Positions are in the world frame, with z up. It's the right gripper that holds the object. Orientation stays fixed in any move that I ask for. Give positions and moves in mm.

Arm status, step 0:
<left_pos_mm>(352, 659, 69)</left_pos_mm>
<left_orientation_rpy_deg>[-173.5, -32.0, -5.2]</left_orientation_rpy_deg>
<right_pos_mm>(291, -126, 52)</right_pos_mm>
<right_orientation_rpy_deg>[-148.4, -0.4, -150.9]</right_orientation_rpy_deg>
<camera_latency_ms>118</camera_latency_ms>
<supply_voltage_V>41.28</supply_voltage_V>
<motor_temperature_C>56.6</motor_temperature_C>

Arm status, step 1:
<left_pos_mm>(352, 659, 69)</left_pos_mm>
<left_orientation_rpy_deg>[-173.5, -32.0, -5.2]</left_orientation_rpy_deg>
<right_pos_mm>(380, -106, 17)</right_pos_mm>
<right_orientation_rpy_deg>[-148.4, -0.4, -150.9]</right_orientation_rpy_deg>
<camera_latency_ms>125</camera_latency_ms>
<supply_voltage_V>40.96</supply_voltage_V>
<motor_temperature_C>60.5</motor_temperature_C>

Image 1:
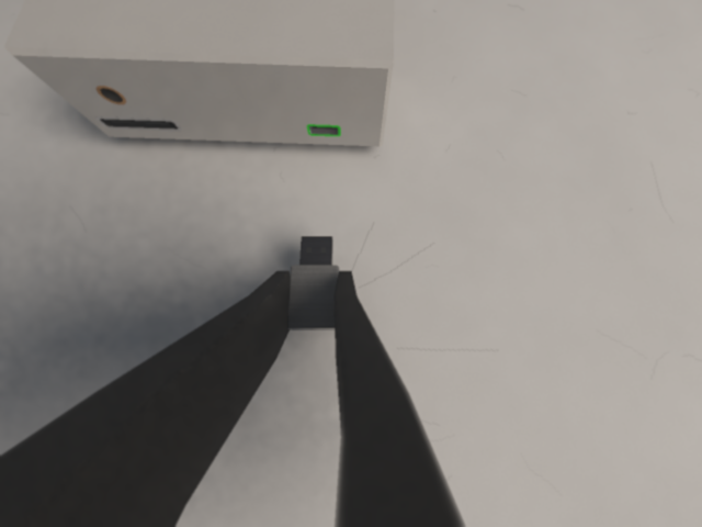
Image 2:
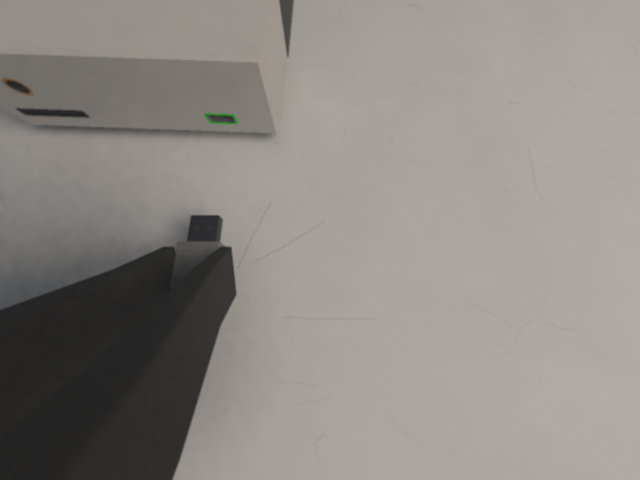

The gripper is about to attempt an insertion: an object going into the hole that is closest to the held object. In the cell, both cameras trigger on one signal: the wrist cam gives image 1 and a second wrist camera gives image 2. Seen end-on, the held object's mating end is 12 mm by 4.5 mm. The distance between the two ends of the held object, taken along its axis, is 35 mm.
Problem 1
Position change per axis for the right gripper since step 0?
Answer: (89, 20, -35)
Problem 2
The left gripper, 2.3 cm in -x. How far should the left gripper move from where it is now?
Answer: (-23, 0, 0)
